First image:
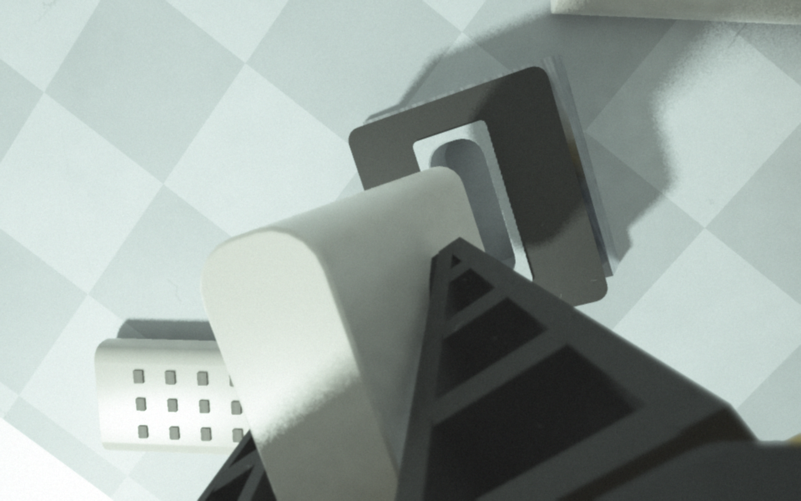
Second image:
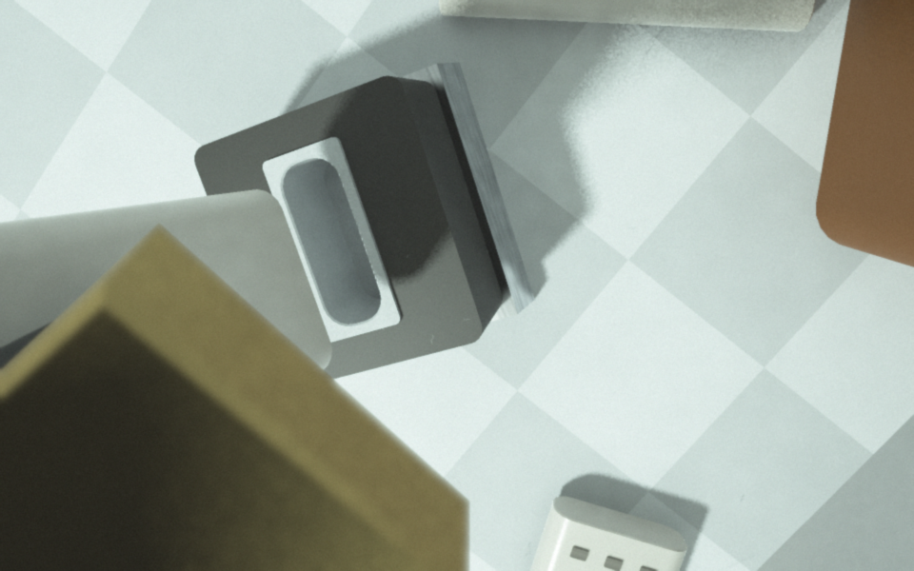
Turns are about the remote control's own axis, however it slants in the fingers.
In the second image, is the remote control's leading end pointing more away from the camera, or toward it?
Away
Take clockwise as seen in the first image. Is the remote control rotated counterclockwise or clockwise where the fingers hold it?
Clockwise
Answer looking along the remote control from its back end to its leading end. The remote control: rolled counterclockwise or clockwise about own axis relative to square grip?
Clockwise
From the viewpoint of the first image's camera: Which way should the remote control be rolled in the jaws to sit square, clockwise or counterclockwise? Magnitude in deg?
Counterclockwise, 19°
